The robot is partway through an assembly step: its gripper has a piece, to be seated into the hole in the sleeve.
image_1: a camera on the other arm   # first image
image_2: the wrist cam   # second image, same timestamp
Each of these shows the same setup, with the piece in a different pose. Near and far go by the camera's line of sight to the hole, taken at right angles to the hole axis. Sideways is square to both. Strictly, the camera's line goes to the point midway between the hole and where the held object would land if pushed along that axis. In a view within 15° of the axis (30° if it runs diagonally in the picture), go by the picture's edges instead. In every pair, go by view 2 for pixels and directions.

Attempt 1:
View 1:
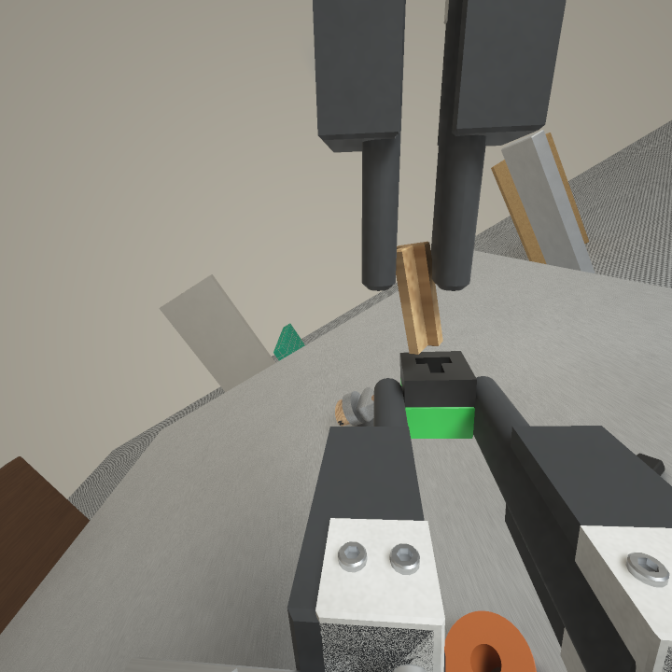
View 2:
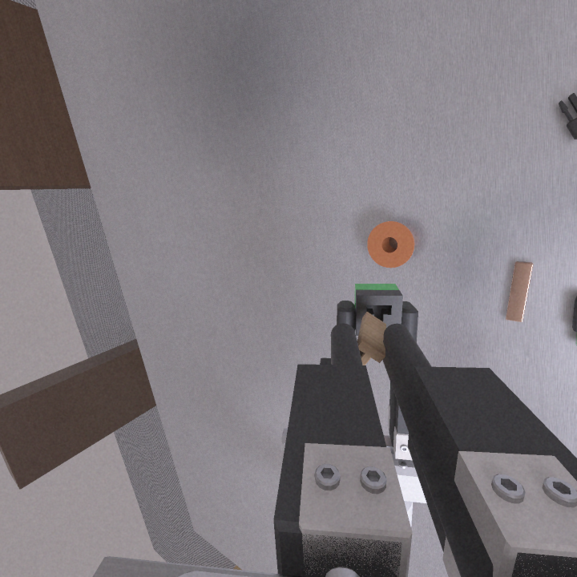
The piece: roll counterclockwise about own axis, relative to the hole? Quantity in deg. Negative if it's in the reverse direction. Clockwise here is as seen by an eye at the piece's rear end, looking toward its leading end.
-32
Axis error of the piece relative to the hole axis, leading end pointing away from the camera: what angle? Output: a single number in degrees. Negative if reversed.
3
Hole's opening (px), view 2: (378, 316)
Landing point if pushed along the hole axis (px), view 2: (368, 320)
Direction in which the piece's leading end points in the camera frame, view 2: [0.31, -0.27, 0.91]

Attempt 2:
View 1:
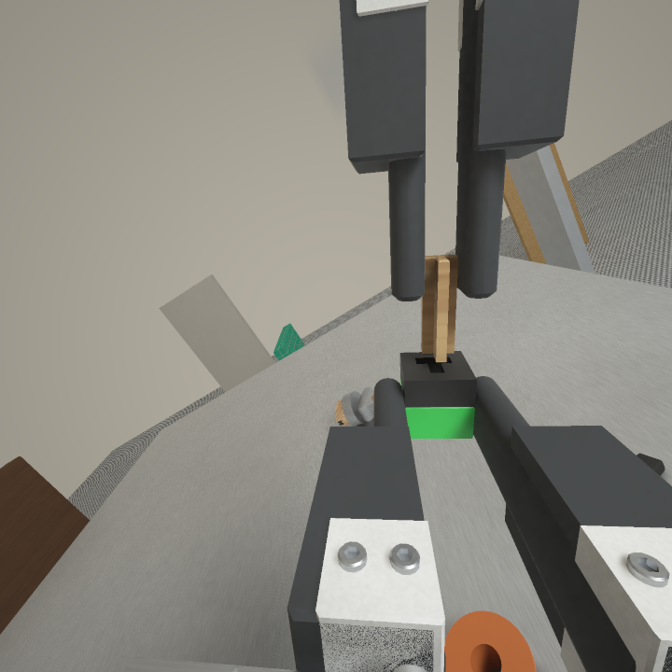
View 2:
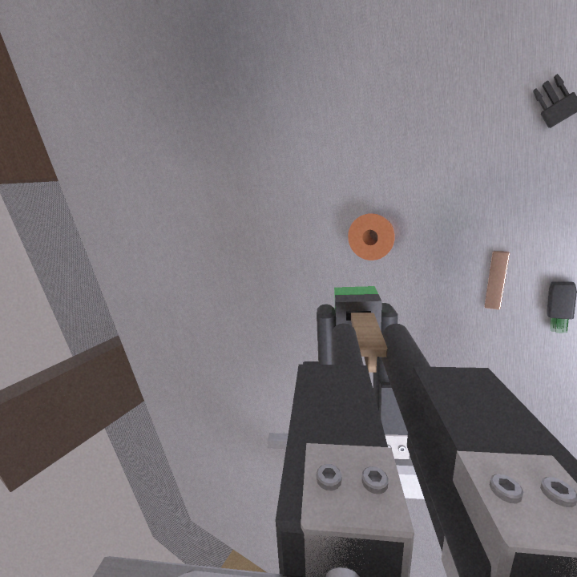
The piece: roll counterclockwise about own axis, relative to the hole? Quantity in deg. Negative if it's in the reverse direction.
-1
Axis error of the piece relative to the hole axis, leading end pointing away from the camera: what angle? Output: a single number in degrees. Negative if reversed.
0
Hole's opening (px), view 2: (358, 322)
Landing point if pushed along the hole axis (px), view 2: (361, 320)
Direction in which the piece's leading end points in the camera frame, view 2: [0.11, -0.34, 0.94]

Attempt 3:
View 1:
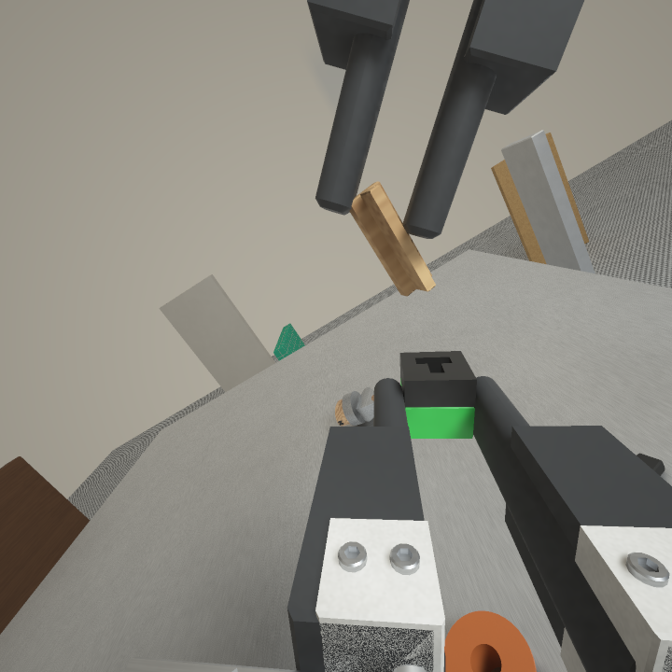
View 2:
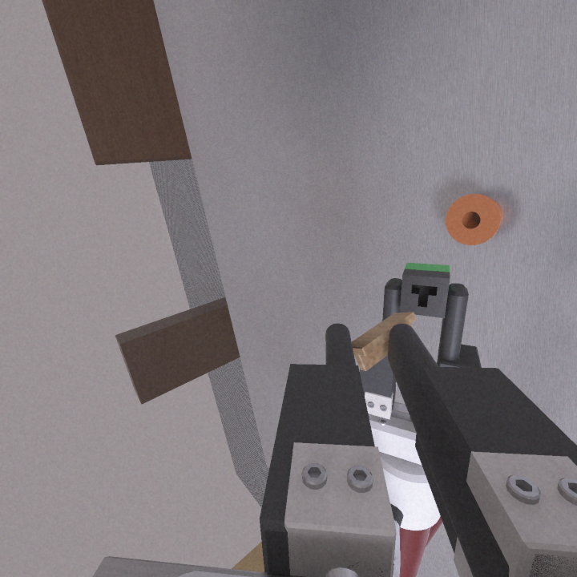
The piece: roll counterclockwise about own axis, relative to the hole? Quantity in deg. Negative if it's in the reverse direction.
25
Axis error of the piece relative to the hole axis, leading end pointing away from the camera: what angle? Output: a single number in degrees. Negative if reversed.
-11
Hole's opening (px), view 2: (423, 296)
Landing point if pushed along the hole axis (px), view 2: (413, 299)
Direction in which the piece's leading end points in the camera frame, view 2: [0.80, -0.38, 0.47]

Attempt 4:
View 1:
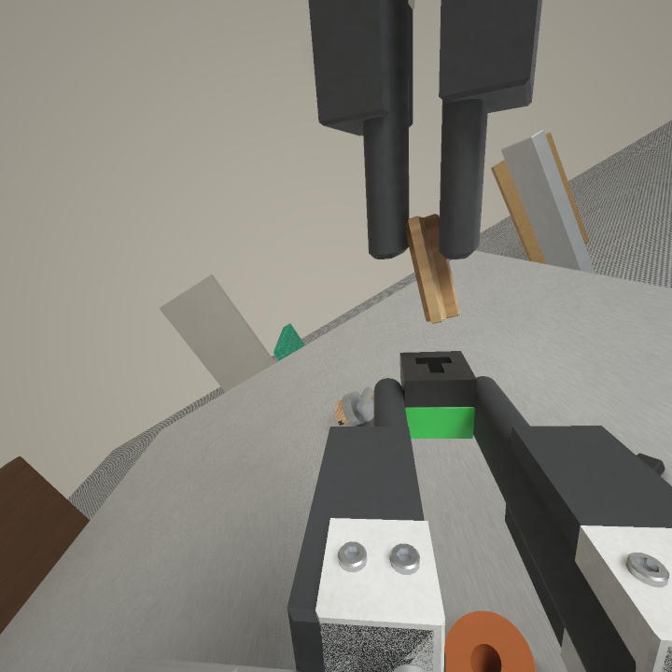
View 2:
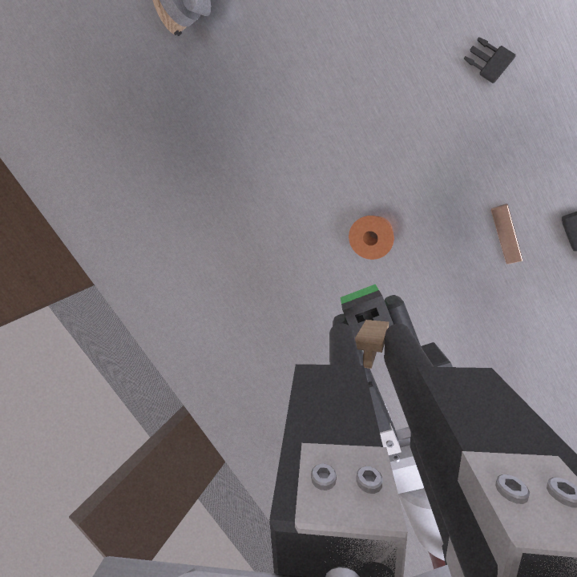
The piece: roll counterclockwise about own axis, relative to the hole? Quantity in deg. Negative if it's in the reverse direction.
-22
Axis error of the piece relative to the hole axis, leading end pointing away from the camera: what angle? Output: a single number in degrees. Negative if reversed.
13
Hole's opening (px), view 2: (369, 320)
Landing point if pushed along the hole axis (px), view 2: (372, 318)
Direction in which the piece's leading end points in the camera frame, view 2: [0.38, -0.14, 0.91]

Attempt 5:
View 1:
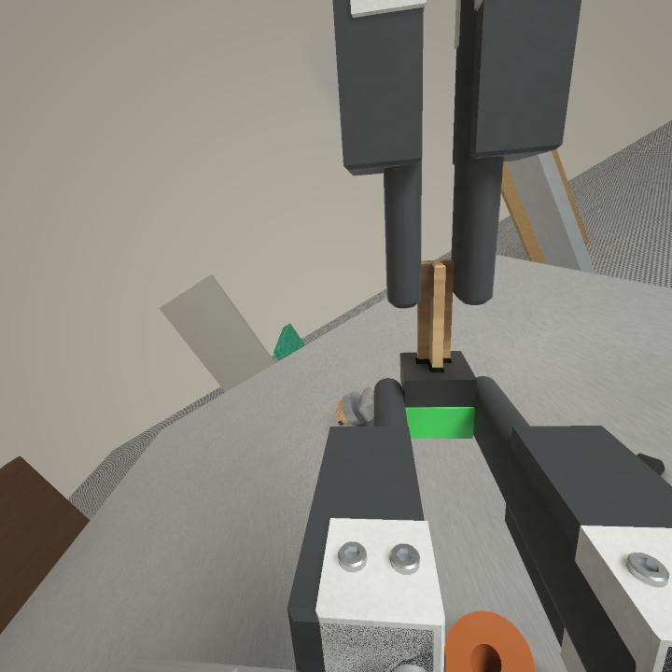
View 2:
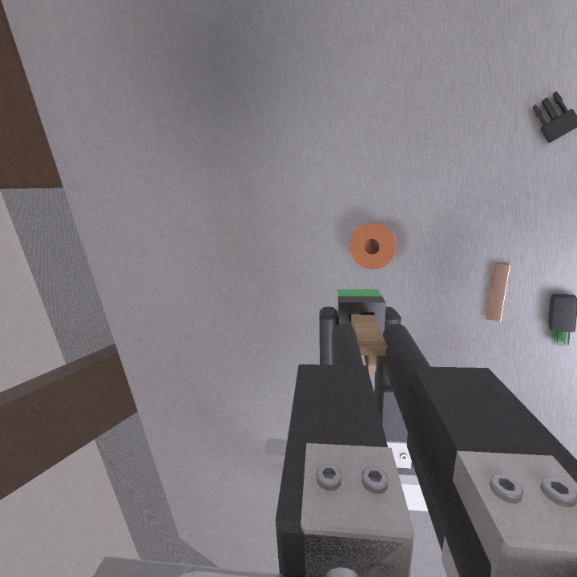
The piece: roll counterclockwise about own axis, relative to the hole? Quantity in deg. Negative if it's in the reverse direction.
0
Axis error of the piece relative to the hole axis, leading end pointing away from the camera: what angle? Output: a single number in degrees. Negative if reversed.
0
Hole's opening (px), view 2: (361, 323)
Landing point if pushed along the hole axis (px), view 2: (361, 323)
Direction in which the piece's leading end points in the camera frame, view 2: [0.11, -0.29, 0.95]
